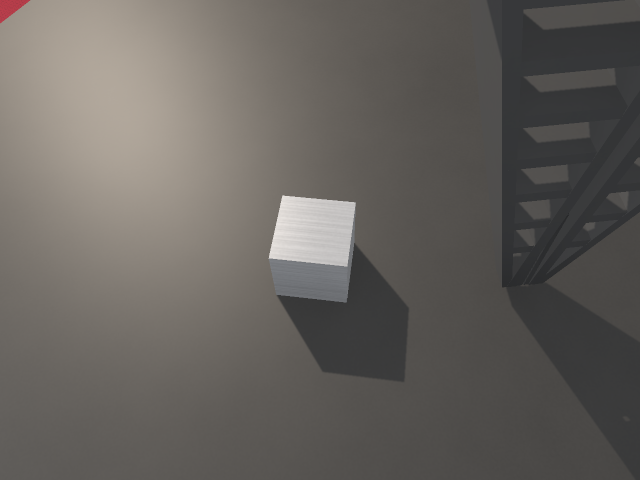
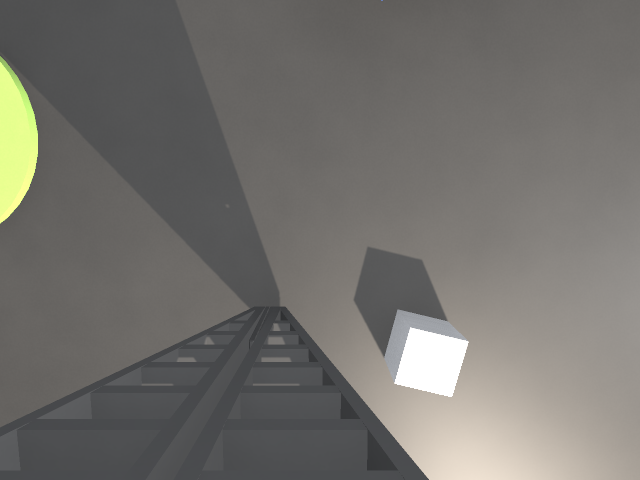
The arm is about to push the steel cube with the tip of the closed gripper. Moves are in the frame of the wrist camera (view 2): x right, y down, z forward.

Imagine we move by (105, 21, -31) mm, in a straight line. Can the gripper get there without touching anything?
No

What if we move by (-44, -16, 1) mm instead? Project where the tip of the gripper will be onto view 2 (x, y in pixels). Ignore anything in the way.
(166, 275)

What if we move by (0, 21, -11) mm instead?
(266, 375)
